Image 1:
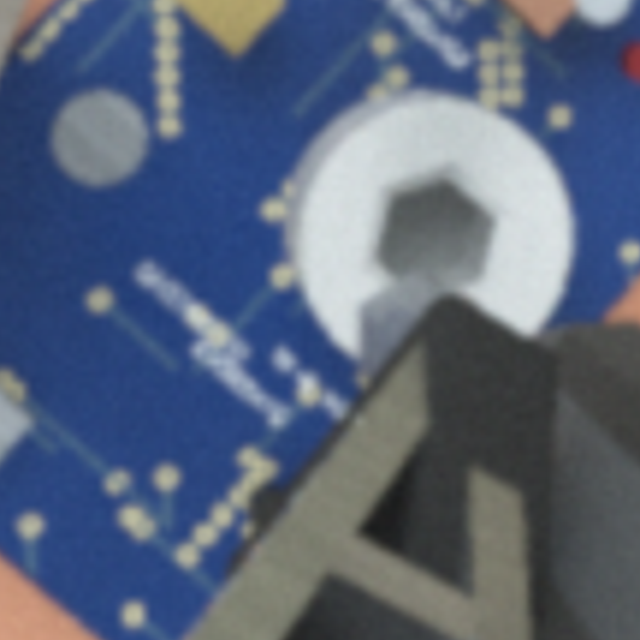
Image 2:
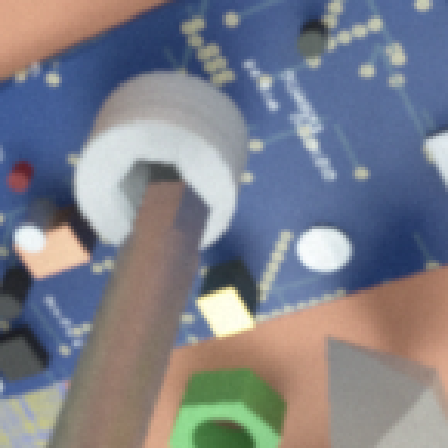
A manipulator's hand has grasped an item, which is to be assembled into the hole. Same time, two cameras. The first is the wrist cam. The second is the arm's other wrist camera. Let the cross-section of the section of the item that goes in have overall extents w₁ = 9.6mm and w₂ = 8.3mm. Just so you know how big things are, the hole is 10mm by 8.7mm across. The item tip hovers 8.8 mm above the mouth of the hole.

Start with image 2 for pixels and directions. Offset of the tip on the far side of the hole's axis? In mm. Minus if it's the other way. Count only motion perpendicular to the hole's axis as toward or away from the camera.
-5.4
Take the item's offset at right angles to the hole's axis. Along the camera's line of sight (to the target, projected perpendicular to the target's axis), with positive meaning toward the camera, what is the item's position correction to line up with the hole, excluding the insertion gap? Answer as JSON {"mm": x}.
{"mm": -5.4}
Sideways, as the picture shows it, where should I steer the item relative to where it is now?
Further left
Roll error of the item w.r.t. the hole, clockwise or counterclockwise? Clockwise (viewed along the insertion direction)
Counterclockwise
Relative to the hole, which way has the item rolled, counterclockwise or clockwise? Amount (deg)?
Counterclockwise, 12°
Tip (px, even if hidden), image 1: (414, 333)
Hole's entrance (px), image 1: (438, 242)
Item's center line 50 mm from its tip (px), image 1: (538, 481)
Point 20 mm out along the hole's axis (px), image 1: (480, 279)
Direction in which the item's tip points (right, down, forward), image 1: [-0.26, 0.00, 0.97]
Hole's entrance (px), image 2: (153, 193)
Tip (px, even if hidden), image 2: (174, 208)
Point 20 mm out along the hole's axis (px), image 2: (119, 286)
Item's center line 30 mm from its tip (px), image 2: (122, 365)
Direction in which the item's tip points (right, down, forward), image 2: [0.28, -0.68, 0.68]
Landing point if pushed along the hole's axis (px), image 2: (188, 168)
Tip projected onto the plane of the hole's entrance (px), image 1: (398, 314)
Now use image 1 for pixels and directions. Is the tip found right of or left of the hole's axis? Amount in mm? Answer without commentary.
Left, 3.1 mm
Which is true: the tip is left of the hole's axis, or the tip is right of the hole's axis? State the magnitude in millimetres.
Left, 3.1 mm
